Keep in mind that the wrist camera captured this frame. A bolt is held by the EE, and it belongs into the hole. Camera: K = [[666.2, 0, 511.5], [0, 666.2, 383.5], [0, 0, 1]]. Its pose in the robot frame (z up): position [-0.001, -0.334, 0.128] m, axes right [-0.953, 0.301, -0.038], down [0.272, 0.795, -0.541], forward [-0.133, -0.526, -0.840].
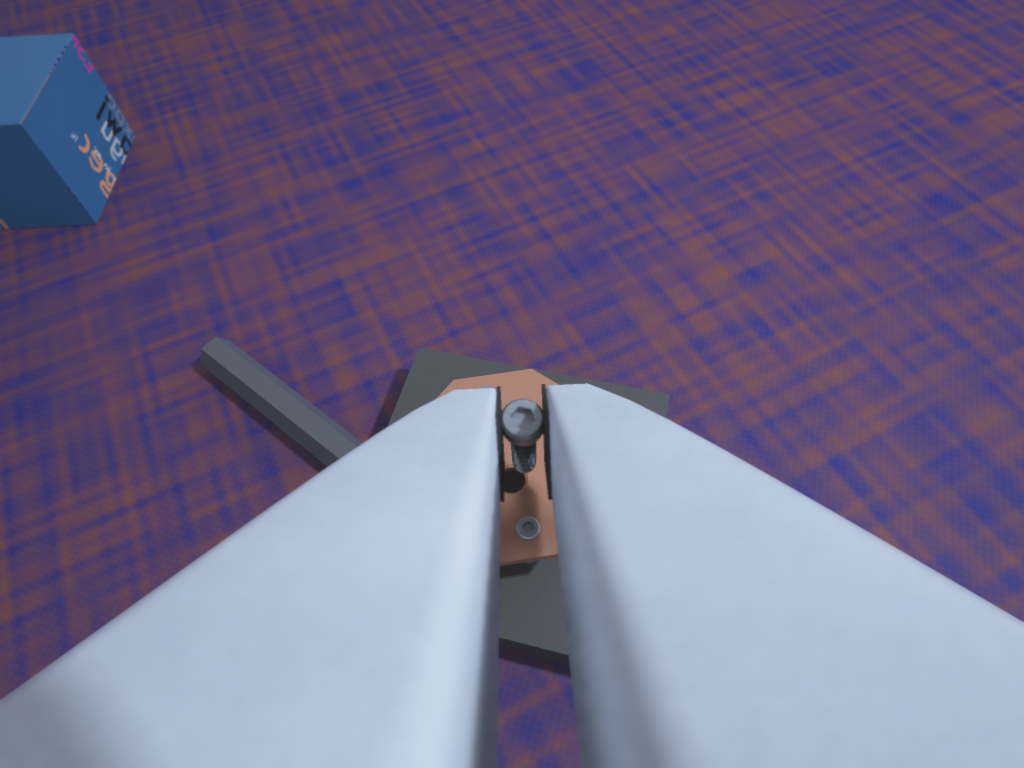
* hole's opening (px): (511, 478)
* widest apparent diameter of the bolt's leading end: 23 px
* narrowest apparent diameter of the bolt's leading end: 22 px
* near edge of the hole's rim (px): (512, 491)
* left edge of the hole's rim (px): (497, 479)
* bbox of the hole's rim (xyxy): [497, 466, 525, 491]
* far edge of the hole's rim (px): (510, 466)
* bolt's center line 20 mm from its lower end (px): (522, 425)
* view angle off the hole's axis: 25°
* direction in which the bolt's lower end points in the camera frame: [0.03, 0.43, 0.90]
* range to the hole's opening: 14.3 cm
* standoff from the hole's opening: 6.7 mm
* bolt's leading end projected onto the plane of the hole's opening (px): (525, 476)
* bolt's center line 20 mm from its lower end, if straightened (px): (522, 413)

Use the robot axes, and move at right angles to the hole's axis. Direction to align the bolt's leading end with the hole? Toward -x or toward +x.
+x

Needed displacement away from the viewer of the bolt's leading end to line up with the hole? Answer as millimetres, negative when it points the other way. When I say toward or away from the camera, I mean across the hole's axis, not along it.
-0.4

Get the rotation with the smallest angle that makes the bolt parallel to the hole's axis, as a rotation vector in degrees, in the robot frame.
[7, -2, 0]

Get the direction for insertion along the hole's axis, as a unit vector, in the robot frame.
[0.00, 0.00, -1.00]

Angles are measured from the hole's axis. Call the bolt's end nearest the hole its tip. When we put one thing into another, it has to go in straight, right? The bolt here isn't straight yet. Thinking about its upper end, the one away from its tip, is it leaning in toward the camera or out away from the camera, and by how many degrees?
In toward the camera, 7 degrees.
